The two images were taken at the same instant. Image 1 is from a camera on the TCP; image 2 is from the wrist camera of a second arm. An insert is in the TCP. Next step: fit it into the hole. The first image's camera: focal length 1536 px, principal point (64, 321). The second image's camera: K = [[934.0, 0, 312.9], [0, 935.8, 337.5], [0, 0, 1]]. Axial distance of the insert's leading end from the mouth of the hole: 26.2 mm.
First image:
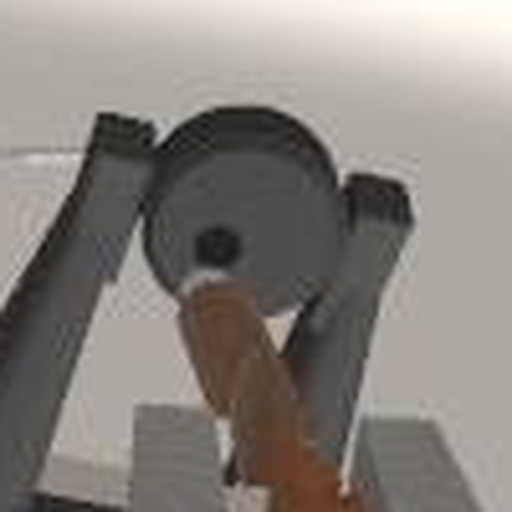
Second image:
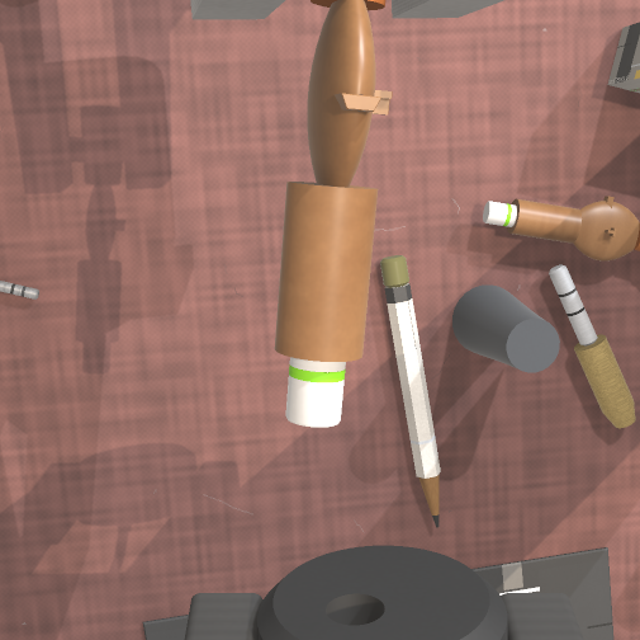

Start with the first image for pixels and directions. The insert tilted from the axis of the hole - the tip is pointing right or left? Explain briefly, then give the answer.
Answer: Tip at (205, 289)
50 mm back along its center line: (278, 461)
If it were straight, that would be at (219, 470)
The difference has a component of 58.9 px right
At about 8.18 px/mm, that's 58.9 / 8.18 = 7.2 mm
Its back end leans asin(7.2 / 50) = 8° that way, so its tip points left
Final answer: Left
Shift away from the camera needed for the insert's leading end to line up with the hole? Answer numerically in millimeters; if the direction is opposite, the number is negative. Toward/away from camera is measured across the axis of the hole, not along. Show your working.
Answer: The first image: tip at (205, 289), hole at (217, 247)
The second image: tip at (313, 419), hole at (355, 609)
Let g be the gap along the axis, d the offset away from the first image's camera, and s the offset to the right in the first image
s ≈ -2.6 mm
In the first image it looks 6.1 mm out along the axis: 0.42 g + 0.91 d + 0.01 s = 6.1
In the second image it looks 24.7 mm out along the axis: 0.86 g - 0.47 d + 0.19 s = 24.7
Solving: g = 26.3 mm, d = -5.4 mm
Final answer: 5.4
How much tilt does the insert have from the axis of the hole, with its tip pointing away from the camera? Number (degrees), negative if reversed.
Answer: 0
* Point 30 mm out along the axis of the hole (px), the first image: (226, 331)
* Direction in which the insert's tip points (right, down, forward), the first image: [-0.10, -0.44, 0.89]
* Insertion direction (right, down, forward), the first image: [0.04, -0.46, 0.89]
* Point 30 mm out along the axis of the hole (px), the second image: (345, 401)
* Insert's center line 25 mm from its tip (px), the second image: (328, 234)
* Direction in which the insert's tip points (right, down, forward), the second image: [-0.08, 0.98, 0.19]
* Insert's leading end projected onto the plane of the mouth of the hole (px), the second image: (322, 595)
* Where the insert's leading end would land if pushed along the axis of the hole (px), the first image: (199, 219)
